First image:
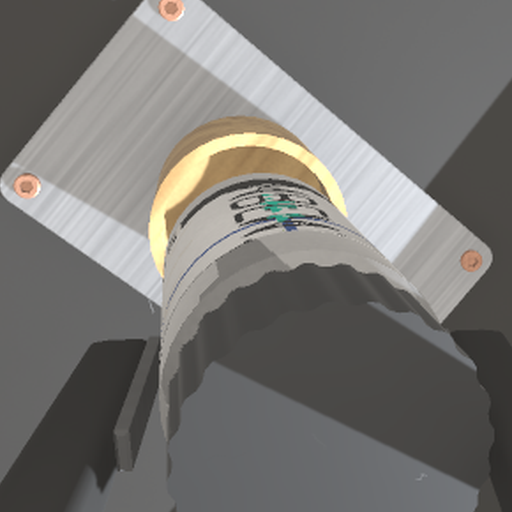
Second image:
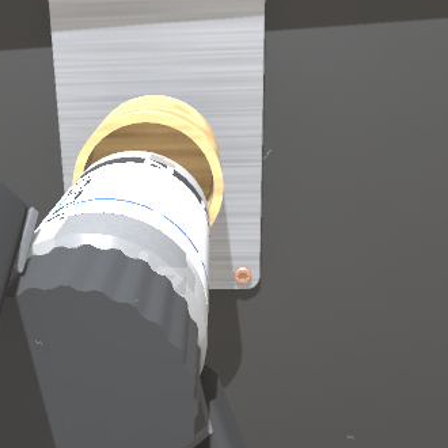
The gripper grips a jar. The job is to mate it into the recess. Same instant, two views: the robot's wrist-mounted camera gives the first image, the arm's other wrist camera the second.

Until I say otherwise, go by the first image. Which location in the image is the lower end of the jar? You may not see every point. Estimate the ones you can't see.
[260, 263]
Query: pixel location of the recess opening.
[250, 231]
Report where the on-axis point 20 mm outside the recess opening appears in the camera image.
[259, 261]
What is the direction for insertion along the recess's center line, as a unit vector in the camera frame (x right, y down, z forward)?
[-0.20, -0.24, 0.95]
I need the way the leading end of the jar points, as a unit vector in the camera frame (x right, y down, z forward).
[-0.23, -0.22, 0.95]
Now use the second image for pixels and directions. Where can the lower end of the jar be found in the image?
[138, 218]
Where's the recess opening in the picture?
[147, 187]
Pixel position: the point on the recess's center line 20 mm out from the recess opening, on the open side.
[140, 214]
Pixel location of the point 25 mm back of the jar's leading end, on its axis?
[121, 264]
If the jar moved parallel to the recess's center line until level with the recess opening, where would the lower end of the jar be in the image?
[146, 188]
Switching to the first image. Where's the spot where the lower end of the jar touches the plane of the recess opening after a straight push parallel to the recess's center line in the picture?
[250, 229]
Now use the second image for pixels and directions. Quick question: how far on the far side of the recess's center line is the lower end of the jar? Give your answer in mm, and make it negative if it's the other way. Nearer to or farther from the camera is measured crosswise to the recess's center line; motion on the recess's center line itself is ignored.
0.3
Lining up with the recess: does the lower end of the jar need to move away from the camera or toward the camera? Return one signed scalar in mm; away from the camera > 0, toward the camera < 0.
-0.3
